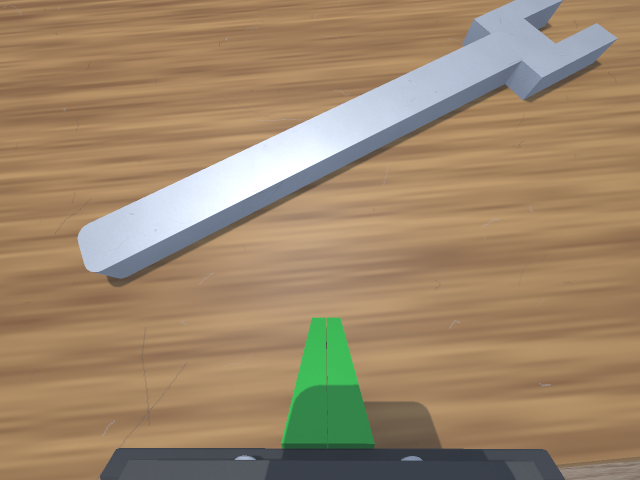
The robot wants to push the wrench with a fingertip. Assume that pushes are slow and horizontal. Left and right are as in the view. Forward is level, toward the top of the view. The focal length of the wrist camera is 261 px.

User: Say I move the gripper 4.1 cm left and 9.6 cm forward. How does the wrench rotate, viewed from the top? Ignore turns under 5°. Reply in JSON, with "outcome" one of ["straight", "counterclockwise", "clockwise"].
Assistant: {"outcome": "clockwise"}
